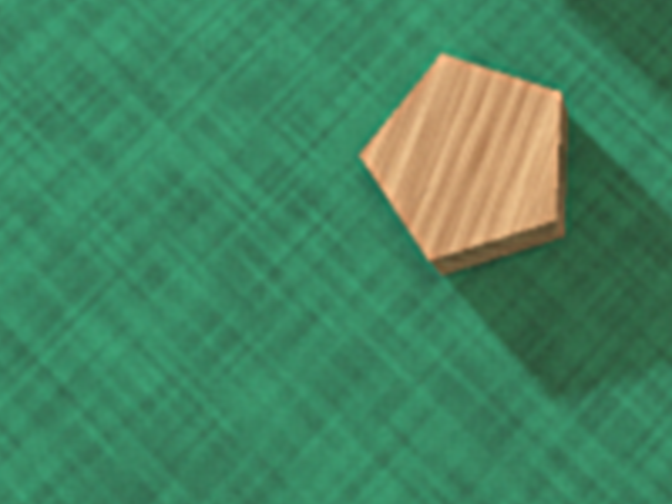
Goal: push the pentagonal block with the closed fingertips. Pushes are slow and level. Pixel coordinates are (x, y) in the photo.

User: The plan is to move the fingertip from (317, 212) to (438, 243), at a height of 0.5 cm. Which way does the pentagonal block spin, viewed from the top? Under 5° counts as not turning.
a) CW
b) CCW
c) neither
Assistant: b
